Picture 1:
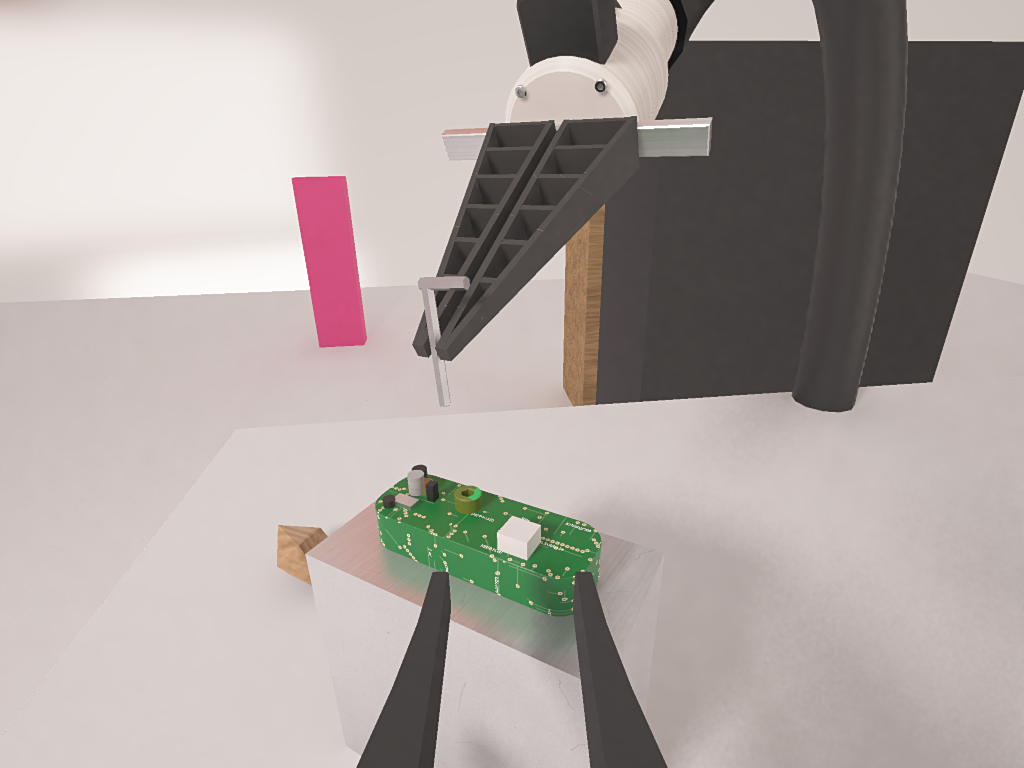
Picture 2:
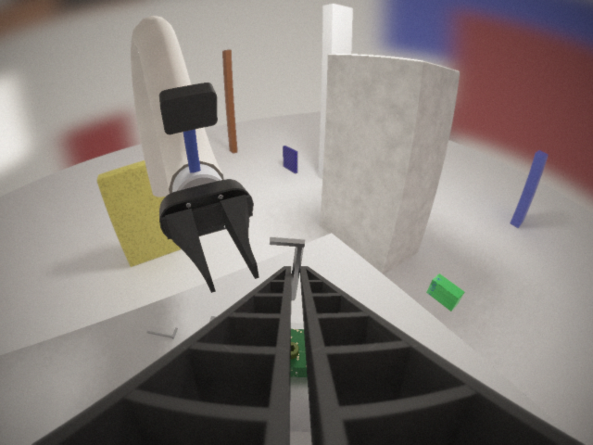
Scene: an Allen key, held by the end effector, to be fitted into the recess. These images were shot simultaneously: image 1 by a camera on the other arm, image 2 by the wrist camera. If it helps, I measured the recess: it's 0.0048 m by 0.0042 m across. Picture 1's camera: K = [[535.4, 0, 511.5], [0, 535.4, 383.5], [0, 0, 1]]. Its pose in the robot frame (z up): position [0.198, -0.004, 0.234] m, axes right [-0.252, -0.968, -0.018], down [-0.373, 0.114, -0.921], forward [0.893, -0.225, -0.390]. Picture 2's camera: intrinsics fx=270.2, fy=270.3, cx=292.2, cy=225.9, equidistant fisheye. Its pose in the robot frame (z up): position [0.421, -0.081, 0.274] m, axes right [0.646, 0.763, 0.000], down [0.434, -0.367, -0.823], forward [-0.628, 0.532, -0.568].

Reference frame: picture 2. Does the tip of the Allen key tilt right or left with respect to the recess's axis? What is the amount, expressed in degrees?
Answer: Left, 5 deg
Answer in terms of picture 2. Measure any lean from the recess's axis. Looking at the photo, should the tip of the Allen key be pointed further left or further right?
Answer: It should be pointed further right.
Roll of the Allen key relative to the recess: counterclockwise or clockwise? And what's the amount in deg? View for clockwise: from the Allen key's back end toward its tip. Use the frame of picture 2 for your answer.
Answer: Hard to tell from this view: somewhere between 13 deg clockwise and 17 deg counterclockwise. A closer look or another angle would help.
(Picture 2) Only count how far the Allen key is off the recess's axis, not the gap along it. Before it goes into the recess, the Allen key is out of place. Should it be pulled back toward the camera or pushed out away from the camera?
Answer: Pulled back
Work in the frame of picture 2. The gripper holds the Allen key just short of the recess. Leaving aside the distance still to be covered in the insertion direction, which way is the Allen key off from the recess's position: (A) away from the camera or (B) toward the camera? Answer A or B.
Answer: A
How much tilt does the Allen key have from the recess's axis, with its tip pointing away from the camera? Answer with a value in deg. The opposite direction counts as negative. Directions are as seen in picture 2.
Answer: 1
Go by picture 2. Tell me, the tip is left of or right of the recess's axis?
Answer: Right
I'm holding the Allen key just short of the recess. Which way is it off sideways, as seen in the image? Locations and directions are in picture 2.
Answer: Right.
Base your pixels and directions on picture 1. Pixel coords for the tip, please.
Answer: (445, 404)
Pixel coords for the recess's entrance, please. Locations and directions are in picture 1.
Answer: (467, 492)
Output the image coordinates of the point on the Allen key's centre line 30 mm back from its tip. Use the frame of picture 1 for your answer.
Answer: (431, 310)
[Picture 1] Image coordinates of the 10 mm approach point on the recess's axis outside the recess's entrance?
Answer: (466, 468)
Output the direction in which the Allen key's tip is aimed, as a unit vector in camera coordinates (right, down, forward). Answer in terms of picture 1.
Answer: [0.10, 0.93, 0.34]
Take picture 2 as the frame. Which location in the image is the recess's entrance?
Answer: (290, 348)
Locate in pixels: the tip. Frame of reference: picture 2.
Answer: (292, 298)
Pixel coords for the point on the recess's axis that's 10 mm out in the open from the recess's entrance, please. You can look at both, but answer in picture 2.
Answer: (290, 340)
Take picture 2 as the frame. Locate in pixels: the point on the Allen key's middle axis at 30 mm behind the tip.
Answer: (298, 256)
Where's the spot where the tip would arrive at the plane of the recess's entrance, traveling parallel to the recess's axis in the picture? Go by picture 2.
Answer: (292, 336)
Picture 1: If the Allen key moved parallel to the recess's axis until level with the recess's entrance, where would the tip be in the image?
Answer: (452, 505)
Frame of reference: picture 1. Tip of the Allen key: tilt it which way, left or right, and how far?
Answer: 4° to the left
